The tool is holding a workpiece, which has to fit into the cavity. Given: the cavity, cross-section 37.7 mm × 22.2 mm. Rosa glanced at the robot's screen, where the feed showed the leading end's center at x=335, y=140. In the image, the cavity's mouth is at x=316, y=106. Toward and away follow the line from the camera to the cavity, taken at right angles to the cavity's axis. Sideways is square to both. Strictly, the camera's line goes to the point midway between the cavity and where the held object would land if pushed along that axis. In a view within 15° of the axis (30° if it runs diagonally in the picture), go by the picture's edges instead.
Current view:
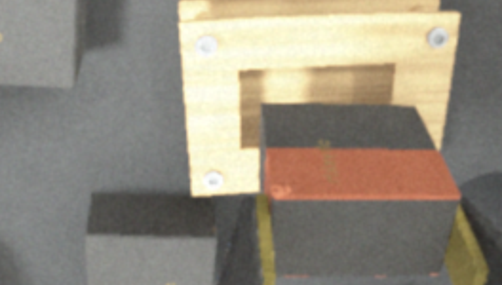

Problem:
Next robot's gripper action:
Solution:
Swing the workpiece's rear end 3 deg right and 3 deg to the far side, pivoting on its leading end. Turn it 2 deg counterclockwise, as seen from its rear end. Shift the workpiece 1 mm left and 3 mm to the near side. Then slide it straight in.

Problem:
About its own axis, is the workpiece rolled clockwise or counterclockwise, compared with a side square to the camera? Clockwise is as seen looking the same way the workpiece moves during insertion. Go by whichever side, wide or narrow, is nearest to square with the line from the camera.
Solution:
Clockwise
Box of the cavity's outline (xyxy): [237, 62, 396, 149]
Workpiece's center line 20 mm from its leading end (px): x=349, y=189
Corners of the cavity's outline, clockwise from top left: x=237, y=69, x=396, y=62, x=387, y=141, x=240, y=149
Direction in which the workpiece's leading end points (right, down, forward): [0.00, -0.60, 0.80]
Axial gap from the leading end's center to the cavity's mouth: 11 mm
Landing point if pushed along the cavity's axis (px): x=326, y=116
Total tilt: 4 deg
